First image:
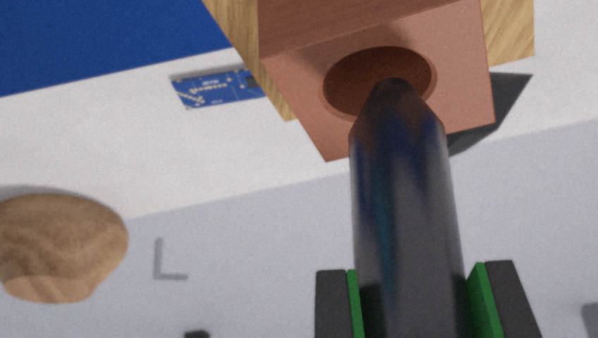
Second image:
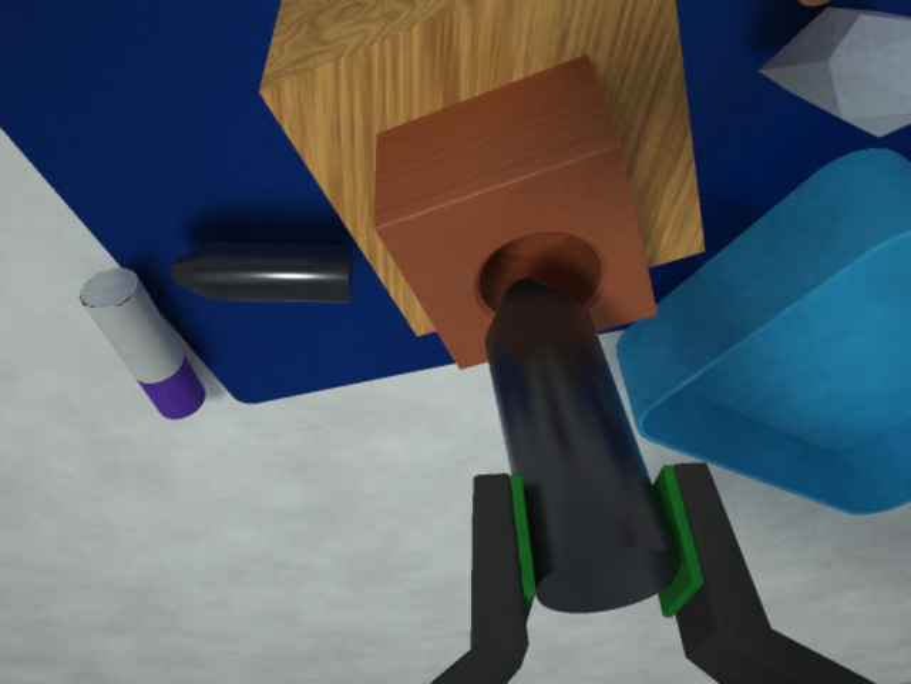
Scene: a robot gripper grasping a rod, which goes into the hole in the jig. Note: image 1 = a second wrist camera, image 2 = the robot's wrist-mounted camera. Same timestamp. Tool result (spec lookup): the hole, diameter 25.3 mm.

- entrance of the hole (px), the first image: (377, 87)
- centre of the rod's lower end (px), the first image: (391, 89)
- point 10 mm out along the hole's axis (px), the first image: (383, 122)
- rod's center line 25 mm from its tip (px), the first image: (400, 186)
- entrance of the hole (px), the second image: (540, 284)
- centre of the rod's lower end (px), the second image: (526, 293)
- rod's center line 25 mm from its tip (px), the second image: (552, 386)
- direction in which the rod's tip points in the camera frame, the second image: [-0.12, -0.73, 0.68]
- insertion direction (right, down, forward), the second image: [-0.06, -0.77, 0.64]
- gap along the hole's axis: 1 mm
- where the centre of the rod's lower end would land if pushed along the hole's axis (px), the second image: (525, 288)
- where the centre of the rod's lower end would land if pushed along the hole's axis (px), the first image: (390, 84)

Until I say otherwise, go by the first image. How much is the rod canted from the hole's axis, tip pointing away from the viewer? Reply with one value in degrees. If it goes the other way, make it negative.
-2

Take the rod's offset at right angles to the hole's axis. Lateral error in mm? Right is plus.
3 mm

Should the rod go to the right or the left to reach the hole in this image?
The left

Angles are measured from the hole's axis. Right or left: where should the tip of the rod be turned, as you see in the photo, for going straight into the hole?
left

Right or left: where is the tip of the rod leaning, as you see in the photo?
right

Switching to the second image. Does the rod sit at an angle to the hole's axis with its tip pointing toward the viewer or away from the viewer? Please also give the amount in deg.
away, 2 degrees

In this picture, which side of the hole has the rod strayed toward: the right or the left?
It has strayed toward the left.
